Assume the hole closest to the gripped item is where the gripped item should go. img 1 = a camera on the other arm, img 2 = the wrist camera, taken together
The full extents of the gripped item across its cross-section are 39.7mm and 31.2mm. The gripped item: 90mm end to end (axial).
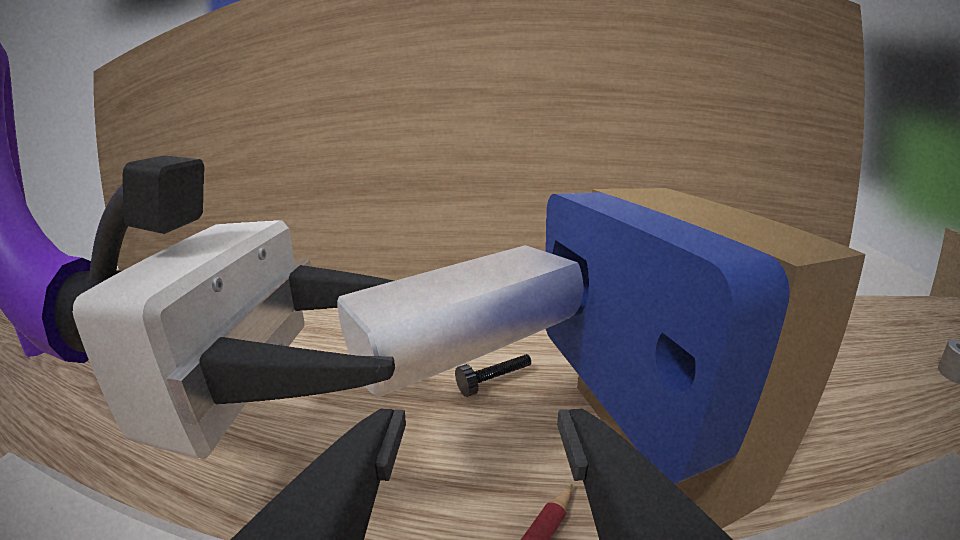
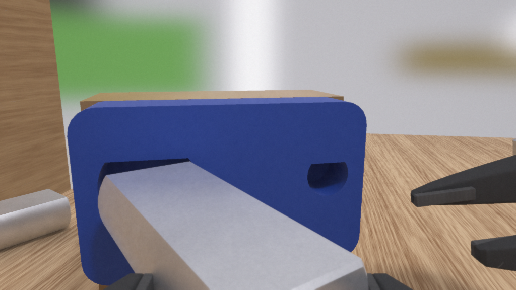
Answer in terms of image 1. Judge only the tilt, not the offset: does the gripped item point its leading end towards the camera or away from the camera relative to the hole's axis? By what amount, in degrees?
away, 20°
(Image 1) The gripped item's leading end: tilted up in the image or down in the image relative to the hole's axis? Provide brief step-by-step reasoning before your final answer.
Leading end at [551, 277]
50 mm back along its center line: [456, 309]
If it were straight, that would be at [439, 289]
The difference has a component of 21.1 px down in the image
At about 2.52 px/mm, that's 21.1 / 2.52 = 8.4 mm
Its rear end leans asin(8.4 / 50) = 10° that way, so its leading end points up in the image
=> up
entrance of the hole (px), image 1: [568, 273]
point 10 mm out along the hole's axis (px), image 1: [548, 275]
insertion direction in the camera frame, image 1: [0.97, -0.10, 0.21]
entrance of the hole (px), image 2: [149, 187]
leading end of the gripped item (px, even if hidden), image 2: [151, 194]
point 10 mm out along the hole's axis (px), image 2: [147, 195]
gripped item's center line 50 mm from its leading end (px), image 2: [211, 249]
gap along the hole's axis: 8.8 mm
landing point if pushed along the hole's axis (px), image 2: [152, 187]
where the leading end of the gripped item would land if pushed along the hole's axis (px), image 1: [569, 275]
